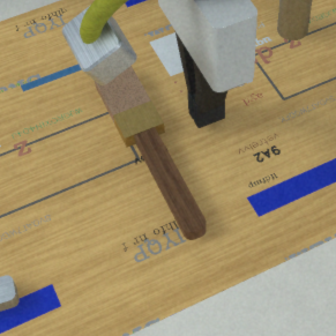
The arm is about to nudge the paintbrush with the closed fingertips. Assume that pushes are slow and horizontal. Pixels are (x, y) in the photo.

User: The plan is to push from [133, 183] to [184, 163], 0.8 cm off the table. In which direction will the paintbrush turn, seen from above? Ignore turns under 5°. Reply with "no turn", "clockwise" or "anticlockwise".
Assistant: anticlockwise

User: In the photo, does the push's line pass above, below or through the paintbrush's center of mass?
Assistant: Below it
